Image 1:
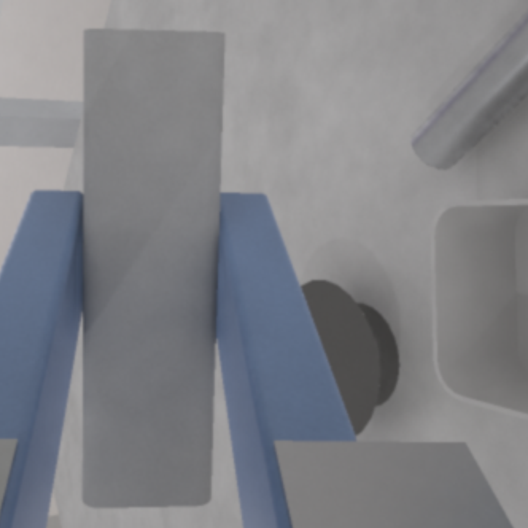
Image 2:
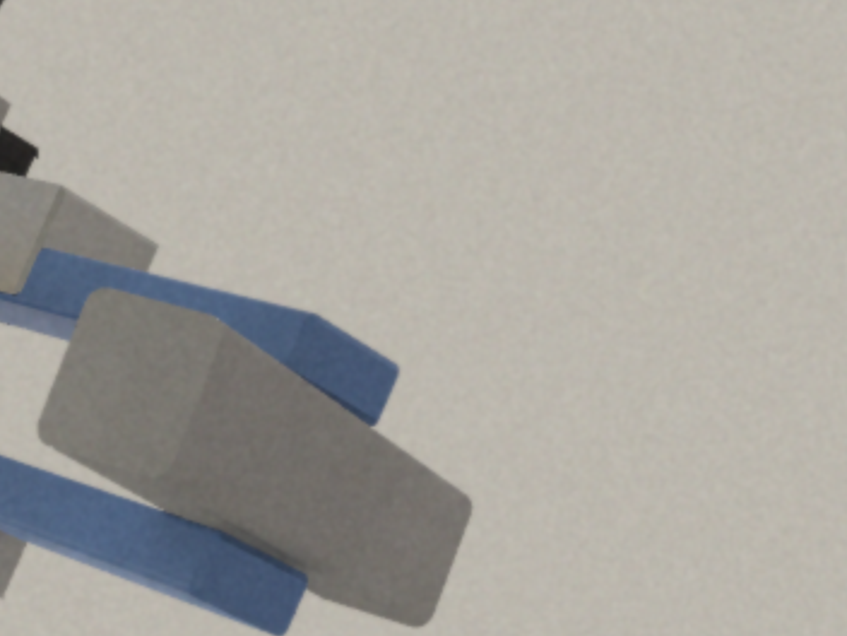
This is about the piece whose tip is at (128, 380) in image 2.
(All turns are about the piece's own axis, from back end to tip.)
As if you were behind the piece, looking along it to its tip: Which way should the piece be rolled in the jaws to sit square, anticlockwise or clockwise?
Anticlockwise
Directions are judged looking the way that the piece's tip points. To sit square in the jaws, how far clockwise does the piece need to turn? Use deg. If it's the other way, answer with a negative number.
-3.0
